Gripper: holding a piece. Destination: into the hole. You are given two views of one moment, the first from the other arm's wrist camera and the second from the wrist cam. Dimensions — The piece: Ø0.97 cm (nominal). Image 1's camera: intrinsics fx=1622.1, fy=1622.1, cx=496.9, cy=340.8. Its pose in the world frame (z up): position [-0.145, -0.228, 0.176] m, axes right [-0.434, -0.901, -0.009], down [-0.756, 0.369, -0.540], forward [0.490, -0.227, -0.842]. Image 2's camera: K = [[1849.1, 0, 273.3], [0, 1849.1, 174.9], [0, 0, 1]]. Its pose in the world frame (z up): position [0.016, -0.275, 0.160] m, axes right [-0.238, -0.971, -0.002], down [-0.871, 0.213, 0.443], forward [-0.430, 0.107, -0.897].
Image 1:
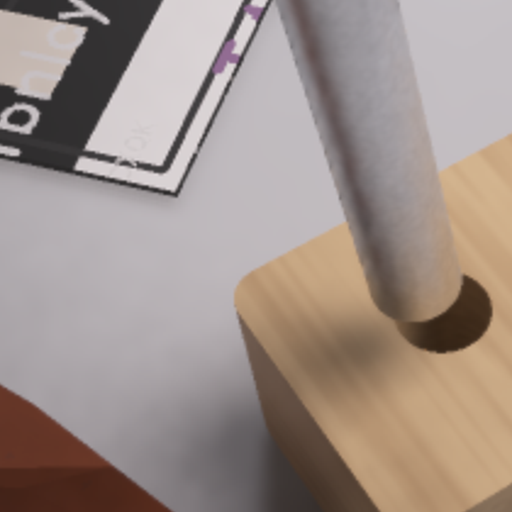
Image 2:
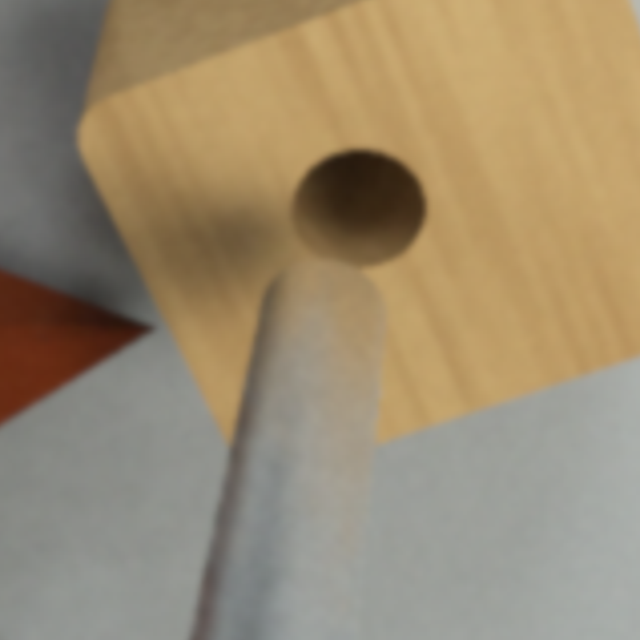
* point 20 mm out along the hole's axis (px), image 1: (435, 200)
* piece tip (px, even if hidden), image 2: (324, 307)
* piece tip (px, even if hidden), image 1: (417, 287)
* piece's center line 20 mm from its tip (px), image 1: (385, 172)
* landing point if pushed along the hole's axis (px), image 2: (321, 245)
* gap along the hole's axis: 0.0101 m
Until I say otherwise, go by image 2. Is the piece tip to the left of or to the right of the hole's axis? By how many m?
0.0032 m left
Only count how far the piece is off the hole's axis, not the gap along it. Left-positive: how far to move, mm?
-3.2 mm
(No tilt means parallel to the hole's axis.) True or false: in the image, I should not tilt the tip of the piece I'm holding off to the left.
False
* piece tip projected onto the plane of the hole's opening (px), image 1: (421, 340)
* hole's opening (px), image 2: (359, 209)
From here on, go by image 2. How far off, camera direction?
3.0 mm too far from the camera.
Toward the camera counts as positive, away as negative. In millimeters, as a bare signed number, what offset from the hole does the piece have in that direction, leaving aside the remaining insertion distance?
-3.0
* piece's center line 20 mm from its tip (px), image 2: (301, 459)
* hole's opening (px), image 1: (442, 311)
